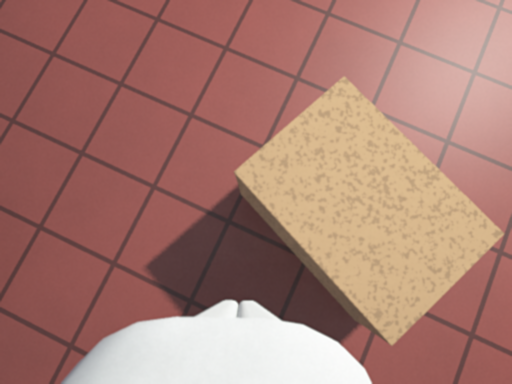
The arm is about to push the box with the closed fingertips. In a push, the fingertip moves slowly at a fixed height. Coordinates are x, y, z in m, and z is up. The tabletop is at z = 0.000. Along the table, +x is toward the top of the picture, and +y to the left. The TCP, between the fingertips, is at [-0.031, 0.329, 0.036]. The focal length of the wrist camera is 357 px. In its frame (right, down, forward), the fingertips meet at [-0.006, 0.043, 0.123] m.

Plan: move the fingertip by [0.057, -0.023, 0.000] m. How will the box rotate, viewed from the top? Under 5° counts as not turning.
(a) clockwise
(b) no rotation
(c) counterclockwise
a

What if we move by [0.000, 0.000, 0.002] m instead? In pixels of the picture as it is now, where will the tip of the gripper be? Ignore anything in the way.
[238, 318]

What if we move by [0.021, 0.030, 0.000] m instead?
[155, 256]

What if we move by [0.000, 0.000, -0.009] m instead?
[240, 312]

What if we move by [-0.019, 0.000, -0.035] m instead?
[243, 348]

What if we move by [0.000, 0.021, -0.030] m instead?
[193, 304]

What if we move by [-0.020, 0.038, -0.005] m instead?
[131, 374]
